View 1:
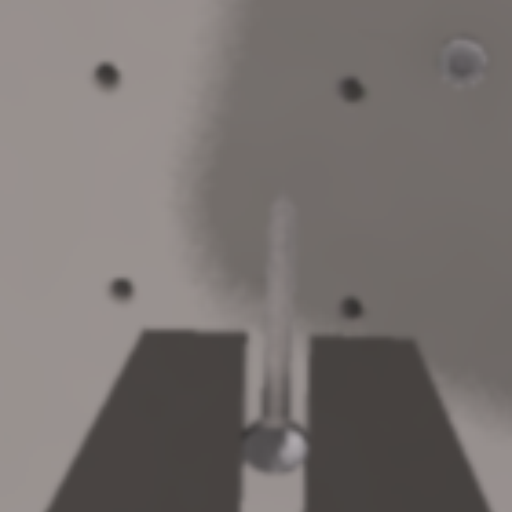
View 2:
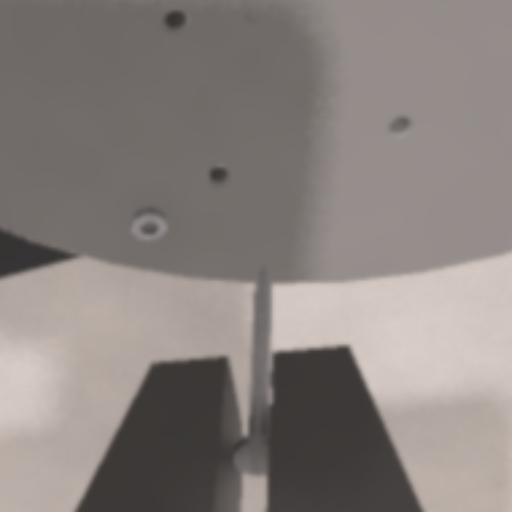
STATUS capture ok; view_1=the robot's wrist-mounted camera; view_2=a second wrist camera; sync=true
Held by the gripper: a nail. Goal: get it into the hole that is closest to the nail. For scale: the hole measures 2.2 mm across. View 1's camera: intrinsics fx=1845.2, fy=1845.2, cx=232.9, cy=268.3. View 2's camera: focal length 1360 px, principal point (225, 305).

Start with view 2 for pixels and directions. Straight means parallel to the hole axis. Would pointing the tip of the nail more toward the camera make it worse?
No
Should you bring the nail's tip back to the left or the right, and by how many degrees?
The left, 10.2°
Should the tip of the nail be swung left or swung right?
It should be swung left.
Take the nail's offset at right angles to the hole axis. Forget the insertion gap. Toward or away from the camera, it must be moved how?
Away from the camera
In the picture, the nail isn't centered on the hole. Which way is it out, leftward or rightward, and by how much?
Rightward, 2.1 mm
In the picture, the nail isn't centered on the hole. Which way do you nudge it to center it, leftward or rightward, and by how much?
Leftward, 2.1 mm
